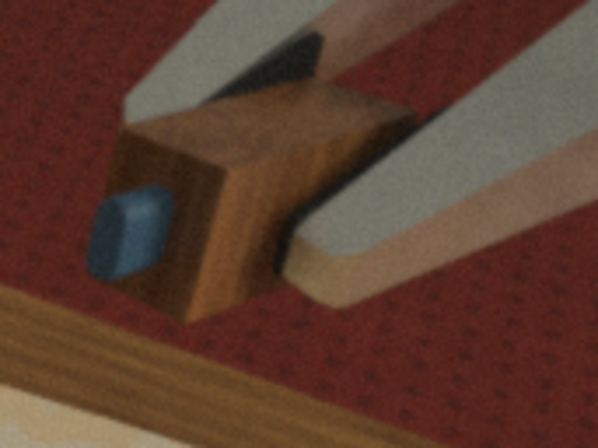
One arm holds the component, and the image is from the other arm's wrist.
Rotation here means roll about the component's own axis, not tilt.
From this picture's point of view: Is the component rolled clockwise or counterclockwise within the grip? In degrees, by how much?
11.6° counterclockwise

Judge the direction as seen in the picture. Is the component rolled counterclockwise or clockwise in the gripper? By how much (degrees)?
11.6° counterclockwise
